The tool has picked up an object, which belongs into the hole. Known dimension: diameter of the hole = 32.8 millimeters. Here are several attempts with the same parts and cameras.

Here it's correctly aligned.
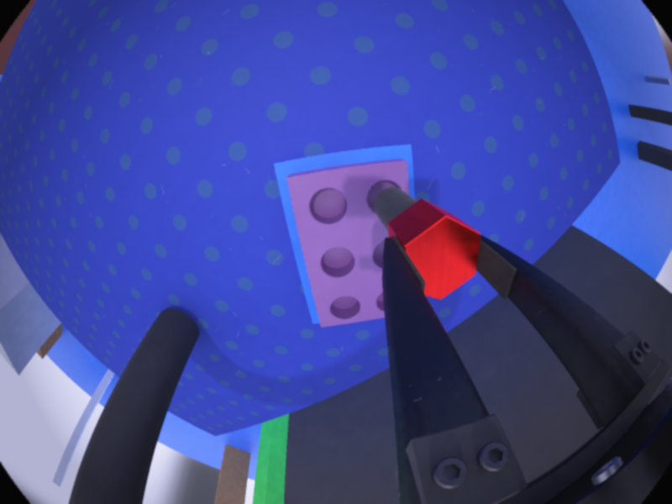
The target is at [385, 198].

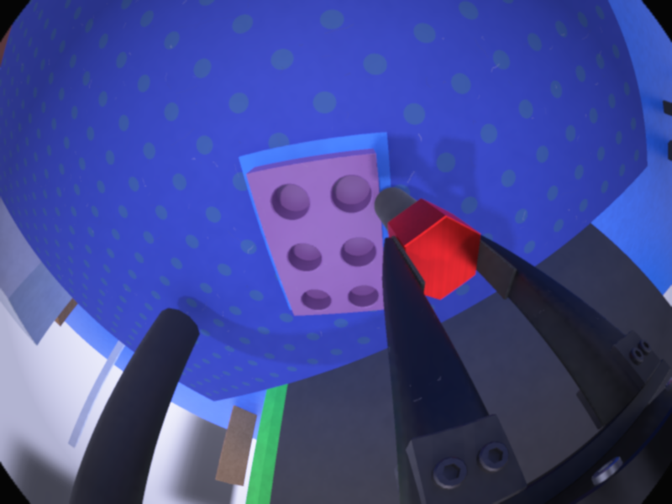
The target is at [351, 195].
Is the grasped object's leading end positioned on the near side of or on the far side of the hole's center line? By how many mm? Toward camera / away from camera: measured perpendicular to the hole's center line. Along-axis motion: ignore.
15 mm to the far side
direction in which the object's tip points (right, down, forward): [-0.05, -0.44, 0.90]
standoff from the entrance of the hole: 3 mm
